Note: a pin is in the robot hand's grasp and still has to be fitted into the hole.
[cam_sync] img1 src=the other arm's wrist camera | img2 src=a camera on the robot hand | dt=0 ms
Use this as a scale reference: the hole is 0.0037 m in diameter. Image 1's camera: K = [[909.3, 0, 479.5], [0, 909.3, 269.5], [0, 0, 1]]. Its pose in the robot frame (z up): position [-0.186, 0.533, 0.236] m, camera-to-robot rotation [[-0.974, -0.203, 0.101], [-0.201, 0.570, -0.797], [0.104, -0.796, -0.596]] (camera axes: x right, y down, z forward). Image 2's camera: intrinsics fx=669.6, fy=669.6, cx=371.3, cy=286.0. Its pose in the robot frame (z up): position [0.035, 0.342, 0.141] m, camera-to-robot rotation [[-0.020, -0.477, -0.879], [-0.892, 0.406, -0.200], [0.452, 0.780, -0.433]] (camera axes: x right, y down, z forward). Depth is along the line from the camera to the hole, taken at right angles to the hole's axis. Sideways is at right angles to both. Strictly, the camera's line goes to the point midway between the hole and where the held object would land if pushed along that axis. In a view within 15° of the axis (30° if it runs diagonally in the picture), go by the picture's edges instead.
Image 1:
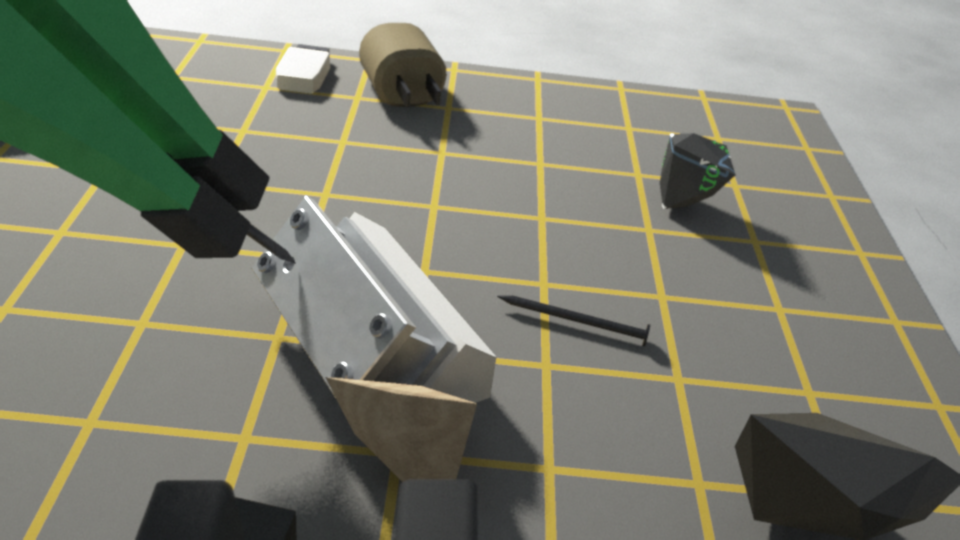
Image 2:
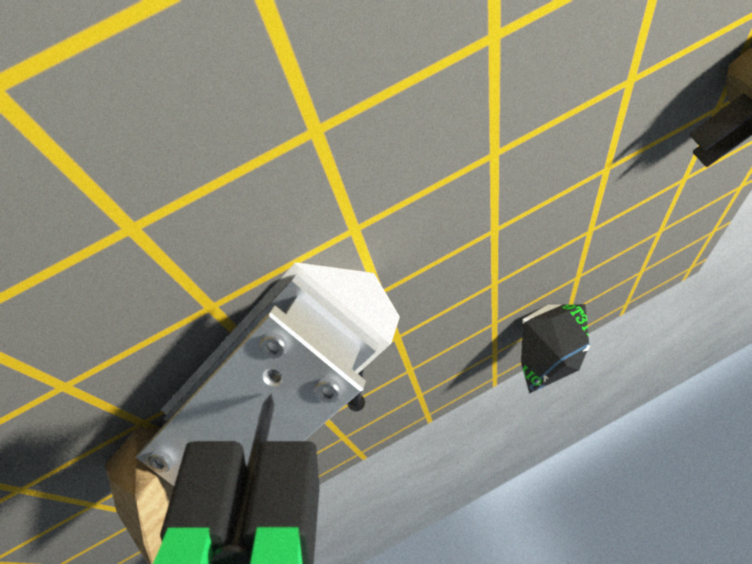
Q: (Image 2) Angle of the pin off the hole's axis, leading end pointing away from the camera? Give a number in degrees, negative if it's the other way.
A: +5
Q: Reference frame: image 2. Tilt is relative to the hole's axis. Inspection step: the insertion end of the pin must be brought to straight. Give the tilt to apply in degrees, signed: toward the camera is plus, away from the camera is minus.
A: 5°
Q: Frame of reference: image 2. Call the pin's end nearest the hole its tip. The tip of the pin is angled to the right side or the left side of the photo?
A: It is angled to the left side.
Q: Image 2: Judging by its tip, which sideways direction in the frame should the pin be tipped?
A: Right
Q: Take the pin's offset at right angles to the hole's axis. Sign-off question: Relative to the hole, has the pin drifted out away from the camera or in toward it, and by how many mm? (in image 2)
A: Out away from the camera, 3.6 mm
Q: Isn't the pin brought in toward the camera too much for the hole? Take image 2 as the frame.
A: No
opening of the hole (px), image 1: (288, 264)
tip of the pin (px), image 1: (295, 263)
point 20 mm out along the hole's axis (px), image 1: (232, 239)
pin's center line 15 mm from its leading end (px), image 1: (256, 234)
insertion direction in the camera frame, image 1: [0.58, 0.32, 0.74]
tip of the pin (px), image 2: (271, 394)
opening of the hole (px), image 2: (272, 377)
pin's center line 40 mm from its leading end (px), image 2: (240, 529)
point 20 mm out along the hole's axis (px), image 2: (240, 433)
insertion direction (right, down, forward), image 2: [0.19, -0.45, 0.87]
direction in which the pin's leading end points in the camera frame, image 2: [0.00, -0.45, 0.89]
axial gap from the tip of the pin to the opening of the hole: 1.1 mm
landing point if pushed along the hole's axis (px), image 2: (272, 391)
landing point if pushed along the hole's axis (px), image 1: (298, 264)
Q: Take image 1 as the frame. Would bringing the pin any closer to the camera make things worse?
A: Yes
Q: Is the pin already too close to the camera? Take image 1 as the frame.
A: Yes
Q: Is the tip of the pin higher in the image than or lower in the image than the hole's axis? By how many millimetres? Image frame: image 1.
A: higher, 1.1 mm
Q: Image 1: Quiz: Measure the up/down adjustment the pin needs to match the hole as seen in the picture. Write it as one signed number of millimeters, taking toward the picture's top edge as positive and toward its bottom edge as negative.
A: -1.1 mm
